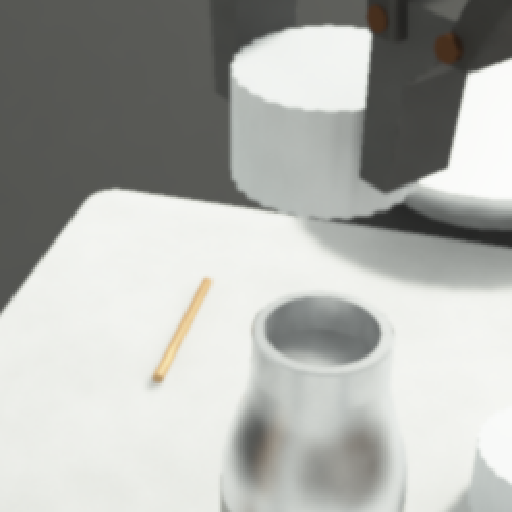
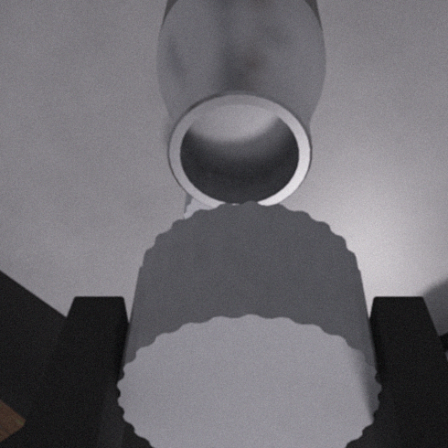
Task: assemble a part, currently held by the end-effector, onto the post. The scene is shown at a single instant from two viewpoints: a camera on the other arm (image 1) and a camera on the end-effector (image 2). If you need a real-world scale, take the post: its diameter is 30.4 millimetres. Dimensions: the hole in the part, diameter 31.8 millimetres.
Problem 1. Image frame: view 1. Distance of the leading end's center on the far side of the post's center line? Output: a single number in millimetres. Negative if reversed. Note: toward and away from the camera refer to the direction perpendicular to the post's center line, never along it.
1

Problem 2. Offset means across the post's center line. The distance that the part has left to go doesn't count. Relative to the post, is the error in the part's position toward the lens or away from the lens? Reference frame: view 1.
Away from the lens

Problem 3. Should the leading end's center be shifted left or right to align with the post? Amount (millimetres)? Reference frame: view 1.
Right, 2 mm

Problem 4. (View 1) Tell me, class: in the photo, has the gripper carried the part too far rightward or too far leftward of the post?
It has carried it too far leftward.

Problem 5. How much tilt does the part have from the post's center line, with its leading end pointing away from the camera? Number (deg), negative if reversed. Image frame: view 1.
0
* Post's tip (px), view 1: [322, 329]
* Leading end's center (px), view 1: [323, 169]
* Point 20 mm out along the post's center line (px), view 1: [327, 252]
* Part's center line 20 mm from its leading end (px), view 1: [329, 76]
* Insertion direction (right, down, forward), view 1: [0.06, 0.82, 0.57]
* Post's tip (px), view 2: [239, 157]
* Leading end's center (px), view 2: [249, 289]
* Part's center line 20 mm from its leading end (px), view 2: [249, 390]
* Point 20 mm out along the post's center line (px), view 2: [238, 219]
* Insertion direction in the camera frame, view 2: [0.00, -0.67, 0.74]
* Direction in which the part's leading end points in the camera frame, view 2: [0.00, -0.66, 0.75]
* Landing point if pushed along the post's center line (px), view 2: [249, 155]
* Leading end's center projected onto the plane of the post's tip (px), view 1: [314, 326]

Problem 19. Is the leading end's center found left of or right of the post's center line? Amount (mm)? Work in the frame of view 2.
Right, 2 mm

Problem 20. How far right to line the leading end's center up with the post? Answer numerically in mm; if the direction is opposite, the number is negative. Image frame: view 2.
-2
